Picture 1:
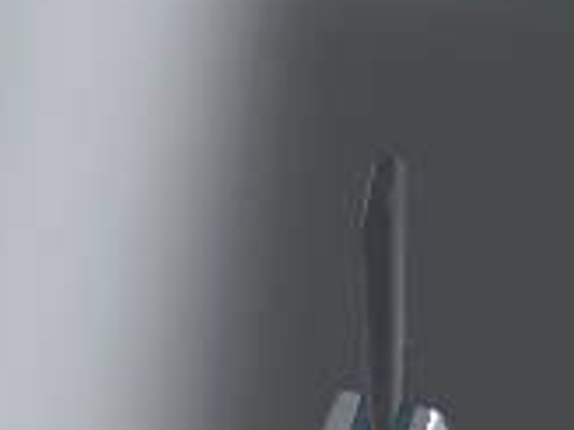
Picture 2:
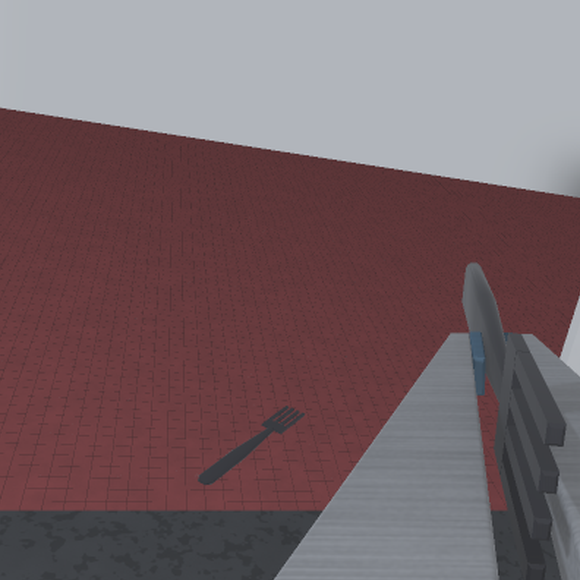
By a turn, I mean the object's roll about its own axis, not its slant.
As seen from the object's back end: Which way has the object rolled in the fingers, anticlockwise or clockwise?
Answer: Clockwise
